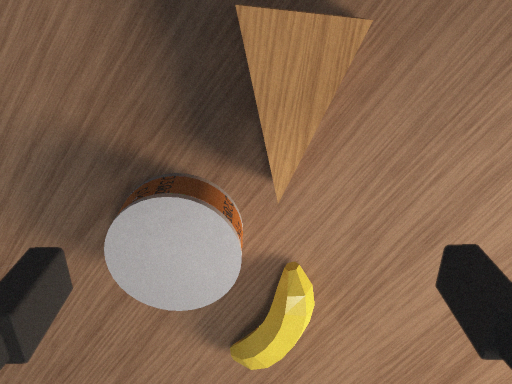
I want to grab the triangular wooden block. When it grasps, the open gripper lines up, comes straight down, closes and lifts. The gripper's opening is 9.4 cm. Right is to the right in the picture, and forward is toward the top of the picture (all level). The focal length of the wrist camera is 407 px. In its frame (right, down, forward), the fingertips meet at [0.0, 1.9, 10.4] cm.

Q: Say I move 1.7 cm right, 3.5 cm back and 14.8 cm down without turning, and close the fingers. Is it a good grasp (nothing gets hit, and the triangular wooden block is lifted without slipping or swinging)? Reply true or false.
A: true

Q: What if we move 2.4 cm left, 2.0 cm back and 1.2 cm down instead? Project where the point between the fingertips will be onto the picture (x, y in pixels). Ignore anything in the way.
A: [176, 297]

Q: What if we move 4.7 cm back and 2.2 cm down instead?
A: [254, 338]
